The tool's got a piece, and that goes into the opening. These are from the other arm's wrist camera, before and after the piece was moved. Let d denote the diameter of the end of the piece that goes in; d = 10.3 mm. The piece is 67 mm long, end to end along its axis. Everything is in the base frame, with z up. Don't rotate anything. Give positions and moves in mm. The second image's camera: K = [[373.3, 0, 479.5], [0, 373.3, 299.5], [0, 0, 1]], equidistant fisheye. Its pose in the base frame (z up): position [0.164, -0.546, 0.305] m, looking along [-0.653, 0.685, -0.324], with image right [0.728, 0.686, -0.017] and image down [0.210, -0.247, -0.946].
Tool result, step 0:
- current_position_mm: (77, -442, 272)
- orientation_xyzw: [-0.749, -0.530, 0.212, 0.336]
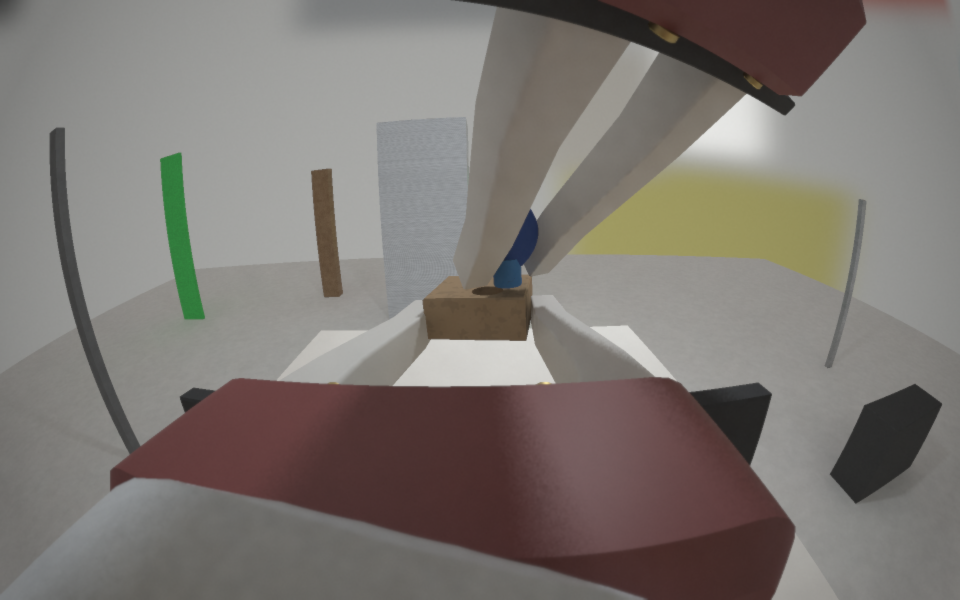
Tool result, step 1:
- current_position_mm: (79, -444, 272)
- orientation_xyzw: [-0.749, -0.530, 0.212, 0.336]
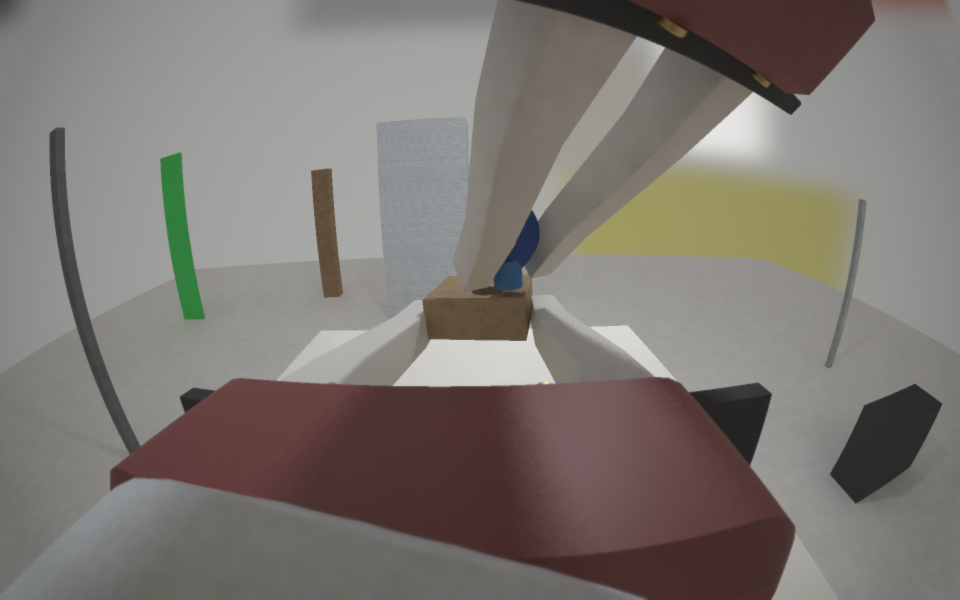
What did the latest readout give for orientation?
[-0.749, -0.530, 0.212, 0.336]
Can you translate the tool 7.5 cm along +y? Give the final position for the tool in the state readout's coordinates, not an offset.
(79, -369, 272)
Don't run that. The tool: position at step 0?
(77, -442, 272)
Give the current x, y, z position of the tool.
(79, -444, 272)
